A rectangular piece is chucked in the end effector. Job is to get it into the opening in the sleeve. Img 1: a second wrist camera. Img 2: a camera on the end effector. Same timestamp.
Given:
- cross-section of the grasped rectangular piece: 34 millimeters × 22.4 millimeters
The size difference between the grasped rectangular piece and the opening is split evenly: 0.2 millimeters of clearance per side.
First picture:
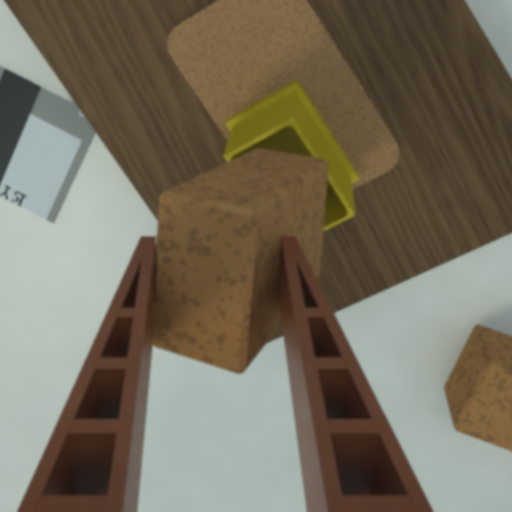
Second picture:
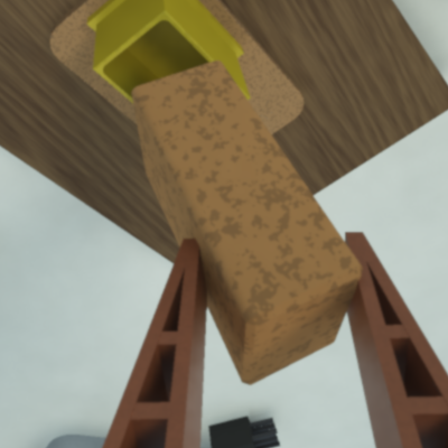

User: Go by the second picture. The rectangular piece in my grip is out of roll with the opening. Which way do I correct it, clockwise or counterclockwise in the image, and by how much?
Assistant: Counterclockwise, by 34°.
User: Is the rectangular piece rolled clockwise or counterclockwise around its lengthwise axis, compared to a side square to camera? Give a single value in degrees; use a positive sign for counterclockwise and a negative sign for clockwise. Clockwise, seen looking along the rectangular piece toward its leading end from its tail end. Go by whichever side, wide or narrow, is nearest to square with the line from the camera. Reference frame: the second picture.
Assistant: -15
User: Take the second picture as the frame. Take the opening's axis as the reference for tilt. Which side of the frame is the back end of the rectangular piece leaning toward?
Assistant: Right
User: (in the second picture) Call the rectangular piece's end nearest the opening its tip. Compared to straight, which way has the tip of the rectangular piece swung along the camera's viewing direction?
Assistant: Toward the camera
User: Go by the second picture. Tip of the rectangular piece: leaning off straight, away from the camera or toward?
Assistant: Toward
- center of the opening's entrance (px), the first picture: (289, 186)
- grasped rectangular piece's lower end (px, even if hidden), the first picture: (286, 211)
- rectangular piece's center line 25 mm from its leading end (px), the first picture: (256, 236)
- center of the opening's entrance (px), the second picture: (175, 84)
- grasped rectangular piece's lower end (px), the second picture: (180, 118)
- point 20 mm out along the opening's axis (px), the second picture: (181, 129)
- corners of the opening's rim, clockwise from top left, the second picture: (99, 70), (164, 17), (245, 98), (183, 142)
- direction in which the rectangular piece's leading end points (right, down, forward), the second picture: [-0.42, -0.66, 0.62]
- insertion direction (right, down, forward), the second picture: [-0.13, -0.57, 0.81]
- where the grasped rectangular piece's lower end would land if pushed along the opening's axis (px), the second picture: (175, 84)
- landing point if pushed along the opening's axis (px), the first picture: (288, 186)
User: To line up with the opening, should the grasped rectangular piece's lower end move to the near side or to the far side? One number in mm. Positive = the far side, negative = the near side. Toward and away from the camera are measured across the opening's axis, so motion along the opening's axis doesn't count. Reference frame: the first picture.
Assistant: 0
